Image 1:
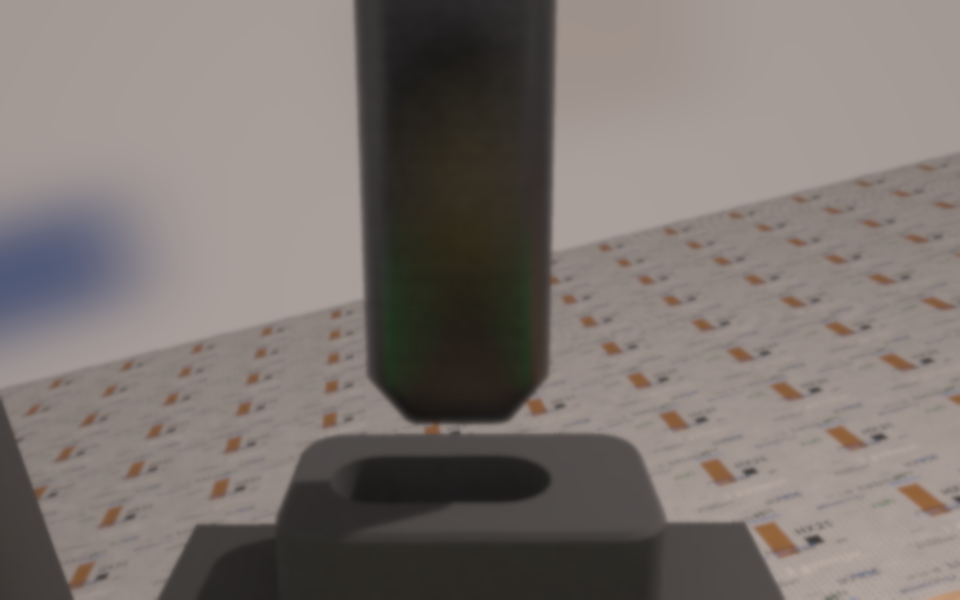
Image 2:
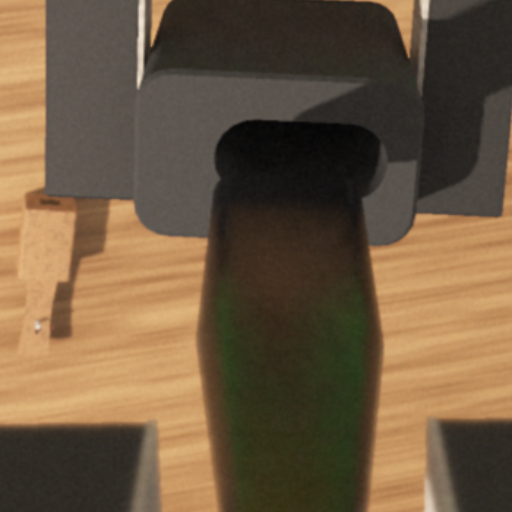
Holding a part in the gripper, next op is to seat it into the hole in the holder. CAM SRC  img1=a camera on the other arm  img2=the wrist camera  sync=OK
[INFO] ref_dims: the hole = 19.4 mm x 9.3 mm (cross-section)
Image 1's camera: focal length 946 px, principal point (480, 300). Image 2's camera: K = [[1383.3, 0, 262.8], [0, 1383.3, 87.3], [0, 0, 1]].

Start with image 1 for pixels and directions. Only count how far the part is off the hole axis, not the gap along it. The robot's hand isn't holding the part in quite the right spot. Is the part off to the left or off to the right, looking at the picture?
It's off to the right.

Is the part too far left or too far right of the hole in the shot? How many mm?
Right, 1.5 mm

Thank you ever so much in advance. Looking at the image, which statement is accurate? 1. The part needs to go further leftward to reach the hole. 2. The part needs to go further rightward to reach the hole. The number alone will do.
1

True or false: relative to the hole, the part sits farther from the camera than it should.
True

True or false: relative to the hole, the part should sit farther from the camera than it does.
False

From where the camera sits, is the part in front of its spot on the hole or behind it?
behind
